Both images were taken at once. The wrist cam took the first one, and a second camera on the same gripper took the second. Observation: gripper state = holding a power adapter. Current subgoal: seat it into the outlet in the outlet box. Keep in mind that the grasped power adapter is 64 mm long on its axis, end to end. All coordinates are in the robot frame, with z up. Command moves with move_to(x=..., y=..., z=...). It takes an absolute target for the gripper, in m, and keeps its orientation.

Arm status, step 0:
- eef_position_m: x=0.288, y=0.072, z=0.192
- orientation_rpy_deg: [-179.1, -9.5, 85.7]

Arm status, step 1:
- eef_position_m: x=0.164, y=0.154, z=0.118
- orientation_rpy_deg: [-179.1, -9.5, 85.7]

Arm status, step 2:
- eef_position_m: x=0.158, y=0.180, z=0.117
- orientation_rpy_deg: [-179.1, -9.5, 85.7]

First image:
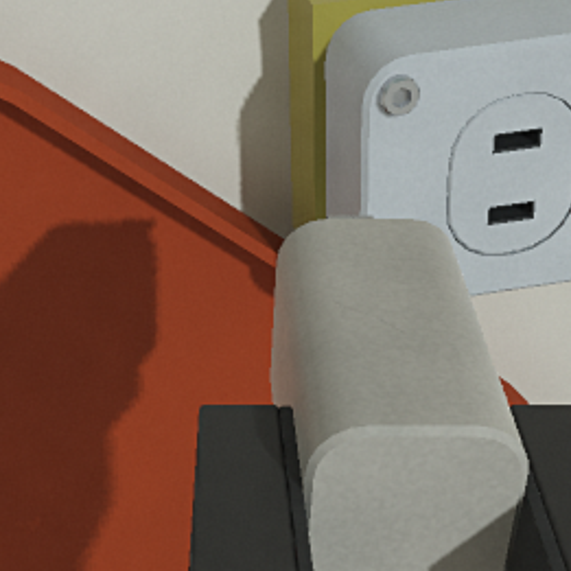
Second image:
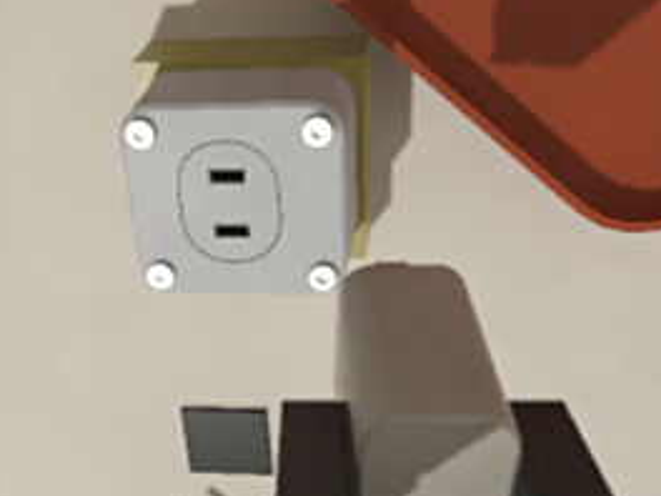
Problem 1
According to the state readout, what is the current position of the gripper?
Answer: x=0.158, y=0.180, z=0.117
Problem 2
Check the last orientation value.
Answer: [-179.1, -9.5, 85.7]
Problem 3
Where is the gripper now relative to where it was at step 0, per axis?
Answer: x=-0.130, y=0.108, z=-0.075
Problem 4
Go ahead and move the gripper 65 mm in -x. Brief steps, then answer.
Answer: Now at x=0.158, y=0.180, z=0.117
Move by x=-0.065, y=0.000, z=0.000
x: 0.158 - 0.065 = 0.093
y: 0.180 + 0.000 = 0.180
z: 0.117 + 0.000 = 0.117
So: move_to(x=0.093, y=0.180, z=0.117)
